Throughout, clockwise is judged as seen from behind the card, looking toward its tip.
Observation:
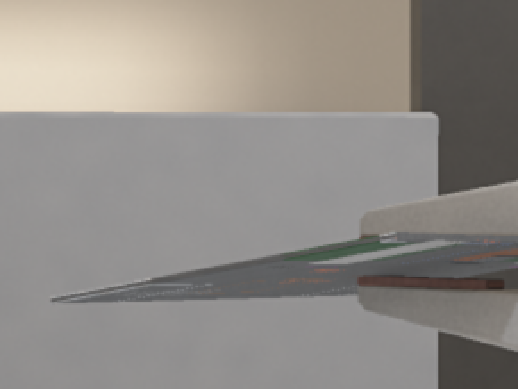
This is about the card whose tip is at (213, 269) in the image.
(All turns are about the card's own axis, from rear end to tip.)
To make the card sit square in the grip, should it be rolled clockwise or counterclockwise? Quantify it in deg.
Counterclockwise, 11°
